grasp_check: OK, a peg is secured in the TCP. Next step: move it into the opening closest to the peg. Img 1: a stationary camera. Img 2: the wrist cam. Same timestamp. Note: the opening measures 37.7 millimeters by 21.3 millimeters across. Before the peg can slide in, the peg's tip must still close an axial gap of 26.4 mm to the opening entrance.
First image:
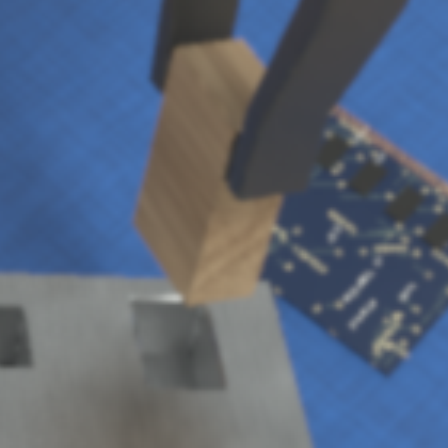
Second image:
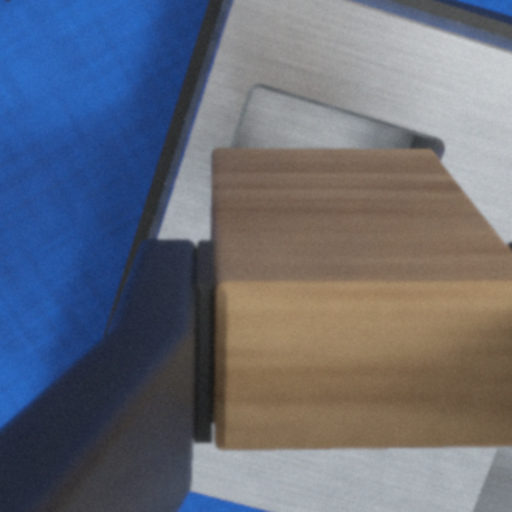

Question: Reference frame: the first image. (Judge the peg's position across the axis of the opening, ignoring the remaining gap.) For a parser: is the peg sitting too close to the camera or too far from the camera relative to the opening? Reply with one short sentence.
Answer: It is too far from the camera.
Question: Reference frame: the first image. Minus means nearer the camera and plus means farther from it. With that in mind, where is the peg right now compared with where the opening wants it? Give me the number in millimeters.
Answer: +5 mm
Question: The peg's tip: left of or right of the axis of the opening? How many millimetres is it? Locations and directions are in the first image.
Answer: left, 2 mm
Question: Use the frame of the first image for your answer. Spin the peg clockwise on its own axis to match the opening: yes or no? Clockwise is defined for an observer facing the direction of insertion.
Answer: yes
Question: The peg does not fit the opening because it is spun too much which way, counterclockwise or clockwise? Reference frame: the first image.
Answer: counterclockwise
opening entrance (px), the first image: [177, 341]
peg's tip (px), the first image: [190, 261]
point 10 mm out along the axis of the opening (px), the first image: [183, 315]
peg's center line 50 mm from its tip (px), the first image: [229, 118]
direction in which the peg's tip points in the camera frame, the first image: [-0.04, 0.73, 0.68]
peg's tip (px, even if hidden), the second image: [321, 206]
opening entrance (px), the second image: [331, 167]
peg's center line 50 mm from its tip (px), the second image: [363, 326]
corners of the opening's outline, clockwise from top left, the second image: [254, 87], [442, 144], [405, 244], [221, 190]
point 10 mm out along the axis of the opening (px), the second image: [337, 183]
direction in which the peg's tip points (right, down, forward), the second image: [-0.07, -0.18, 0.98]
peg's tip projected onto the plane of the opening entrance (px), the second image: [307, 161]
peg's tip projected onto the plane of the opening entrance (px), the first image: [173, 330]
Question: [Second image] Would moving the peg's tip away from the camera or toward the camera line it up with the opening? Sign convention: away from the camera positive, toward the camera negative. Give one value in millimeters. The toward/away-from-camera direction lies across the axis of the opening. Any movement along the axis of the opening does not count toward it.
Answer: 3
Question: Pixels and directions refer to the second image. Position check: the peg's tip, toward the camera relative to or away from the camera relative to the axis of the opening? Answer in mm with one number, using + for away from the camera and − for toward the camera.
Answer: -3
